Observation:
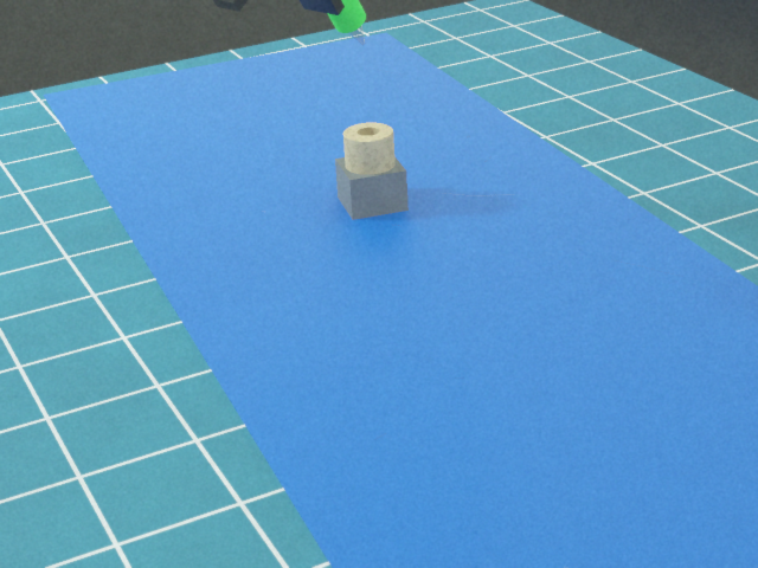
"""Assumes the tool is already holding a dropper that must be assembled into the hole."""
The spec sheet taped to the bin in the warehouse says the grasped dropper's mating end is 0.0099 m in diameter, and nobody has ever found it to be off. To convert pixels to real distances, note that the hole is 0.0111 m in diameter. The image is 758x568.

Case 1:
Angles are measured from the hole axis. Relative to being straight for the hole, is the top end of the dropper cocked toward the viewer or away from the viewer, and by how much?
Toward the viewer, 25.8°

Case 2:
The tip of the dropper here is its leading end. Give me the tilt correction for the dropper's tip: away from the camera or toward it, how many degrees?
Toward the camera, 25.8°

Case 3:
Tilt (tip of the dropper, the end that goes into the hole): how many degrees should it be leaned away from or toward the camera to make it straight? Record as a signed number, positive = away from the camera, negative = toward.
-25.8°

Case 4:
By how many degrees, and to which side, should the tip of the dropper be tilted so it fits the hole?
19.1° to the left

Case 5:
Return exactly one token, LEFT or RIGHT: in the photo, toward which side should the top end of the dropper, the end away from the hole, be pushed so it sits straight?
RIGHT
